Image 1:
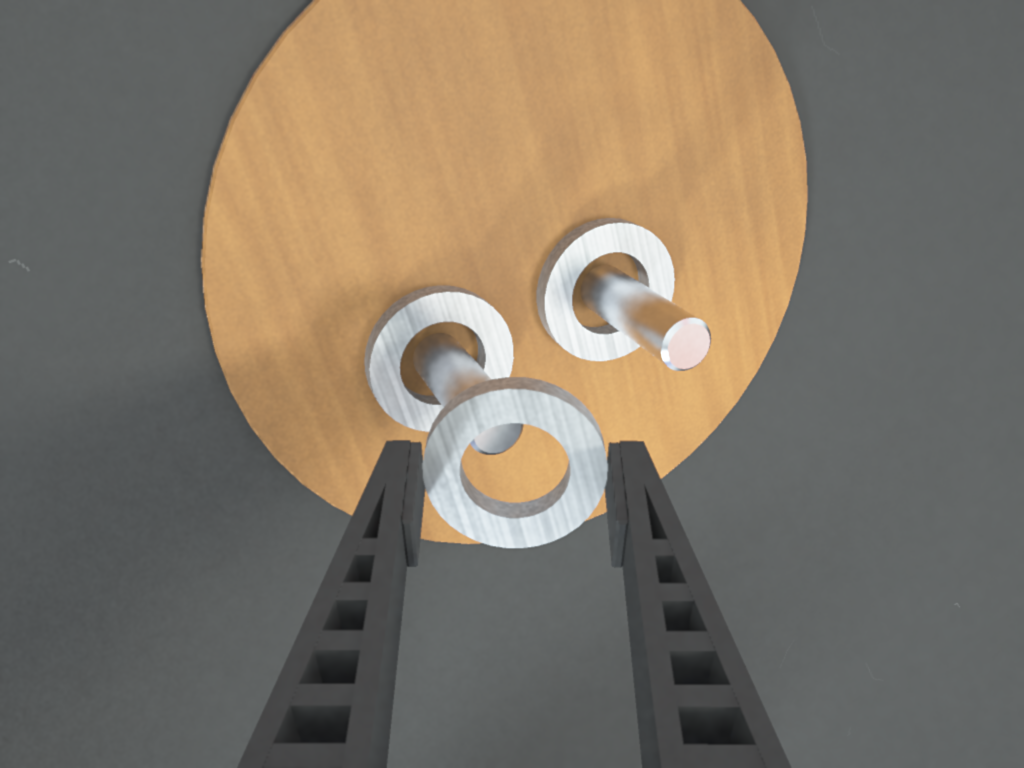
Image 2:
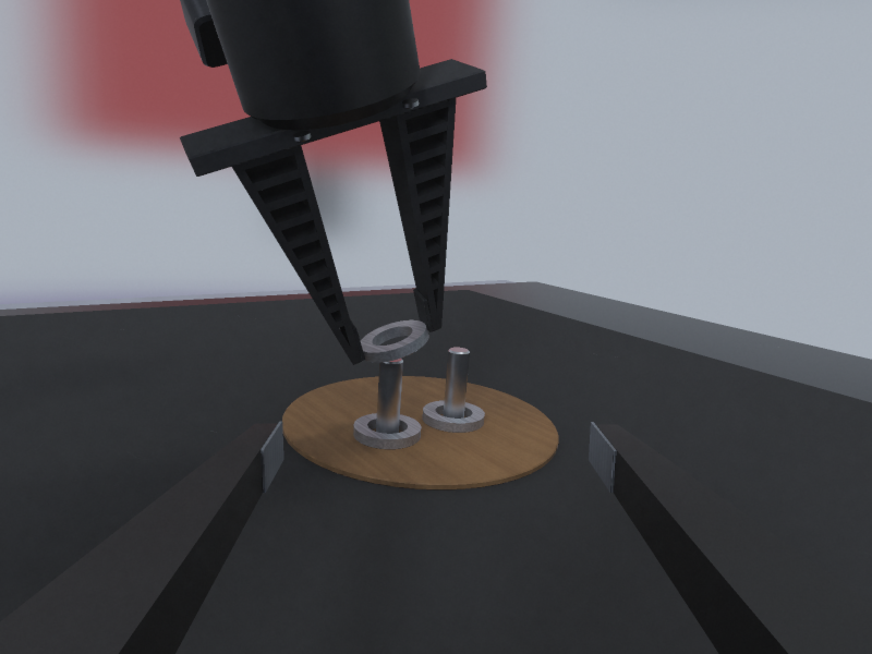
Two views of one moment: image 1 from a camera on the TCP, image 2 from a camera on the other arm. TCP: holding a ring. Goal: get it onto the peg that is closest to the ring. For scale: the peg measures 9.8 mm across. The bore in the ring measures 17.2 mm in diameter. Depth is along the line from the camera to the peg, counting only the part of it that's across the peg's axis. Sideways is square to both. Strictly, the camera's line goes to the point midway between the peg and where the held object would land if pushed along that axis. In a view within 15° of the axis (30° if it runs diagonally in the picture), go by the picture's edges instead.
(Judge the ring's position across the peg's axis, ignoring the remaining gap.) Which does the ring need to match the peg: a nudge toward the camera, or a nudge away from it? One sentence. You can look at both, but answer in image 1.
It needs a nudge toward the camera.
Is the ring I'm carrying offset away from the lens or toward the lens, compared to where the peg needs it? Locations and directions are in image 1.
It's offset away from the lens.
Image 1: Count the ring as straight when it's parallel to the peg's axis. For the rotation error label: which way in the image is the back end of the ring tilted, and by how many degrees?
Left, 18.5°
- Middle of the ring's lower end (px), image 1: (515, 457)
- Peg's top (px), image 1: (497, 430)
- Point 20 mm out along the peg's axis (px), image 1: (545, 489)
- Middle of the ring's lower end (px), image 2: (395, 345)
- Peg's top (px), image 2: (391, 358)
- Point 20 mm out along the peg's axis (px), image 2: (394, 311)
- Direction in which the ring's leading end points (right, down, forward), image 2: [0.26, 0.89, 0.37]
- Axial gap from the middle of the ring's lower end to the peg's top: 6.2 mm
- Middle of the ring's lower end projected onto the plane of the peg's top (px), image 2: (394, 360)
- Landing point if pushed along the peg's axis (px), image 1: (501, 439)
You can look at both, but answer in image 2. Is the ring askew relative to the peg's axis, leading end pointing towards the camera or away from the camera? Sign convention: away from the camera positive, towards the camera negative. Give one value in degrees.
8.6
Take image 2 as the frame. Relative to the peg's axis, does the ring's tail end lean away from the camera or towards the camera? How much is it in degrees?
Towards, 8.6°
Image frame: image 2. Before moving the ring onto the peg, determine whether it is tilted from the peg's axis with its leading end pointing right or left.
Right
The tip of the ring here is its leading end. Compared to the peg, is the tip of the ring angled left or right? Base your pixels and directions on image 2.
Right.
